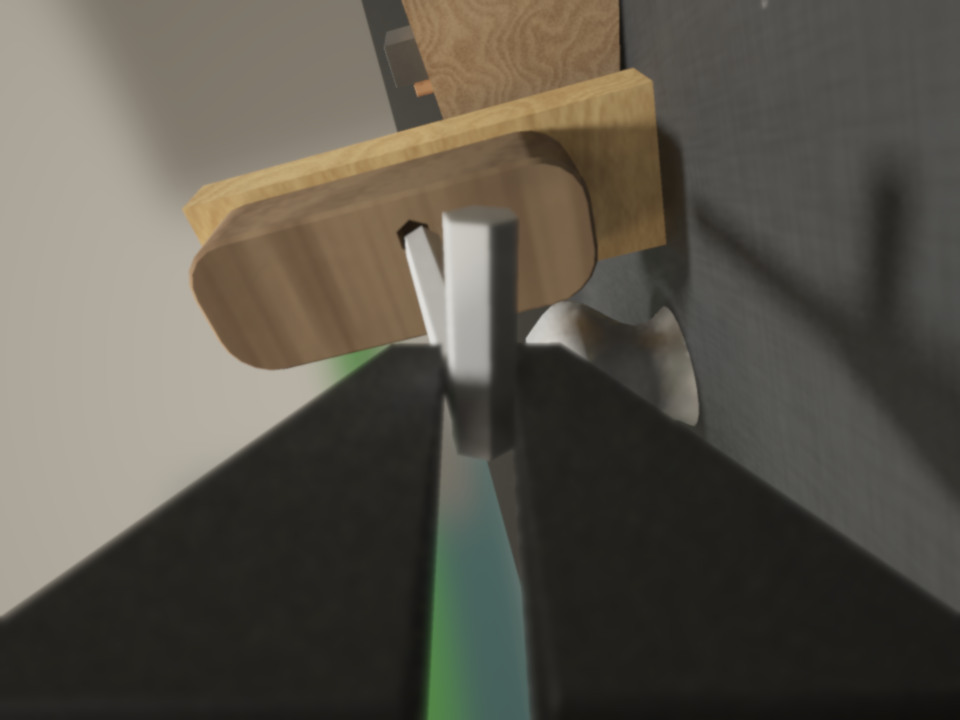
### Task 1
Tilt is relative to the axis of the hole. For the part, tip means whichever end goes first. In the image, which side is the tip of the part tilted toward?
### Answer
Left
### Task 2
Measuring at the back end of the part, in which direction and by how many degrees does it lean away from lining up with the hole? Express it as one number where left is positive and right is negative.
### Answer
-6.8°
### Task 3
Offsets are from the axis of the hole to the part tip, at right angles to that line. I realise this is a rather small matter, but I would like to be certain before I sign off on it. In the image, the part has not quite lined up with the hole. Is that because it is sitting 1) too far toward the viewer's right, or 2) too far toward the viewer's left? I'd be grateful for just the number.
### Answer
1
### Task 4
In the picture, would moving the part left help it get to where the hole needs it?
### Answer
Yes
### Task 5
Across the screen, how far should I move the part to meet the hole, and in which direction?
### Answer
1.7 mm to the left
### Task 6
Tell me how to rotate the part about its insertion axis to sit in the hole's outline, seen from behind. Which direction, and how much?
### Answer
Counterclockwise, 13.8 degrees
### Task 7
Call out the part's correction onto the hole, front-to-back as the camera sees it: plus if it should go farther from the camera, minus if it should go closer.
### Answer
+1.8 mm
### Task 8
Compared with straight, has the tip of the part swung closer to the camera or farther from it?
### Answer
farther
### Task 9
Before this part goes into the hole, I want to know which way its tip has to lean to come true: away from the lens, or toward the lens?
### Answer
Toward the lens
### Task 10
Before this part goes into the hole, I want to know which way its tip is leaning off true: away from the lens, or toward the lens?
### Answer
Away from the lens
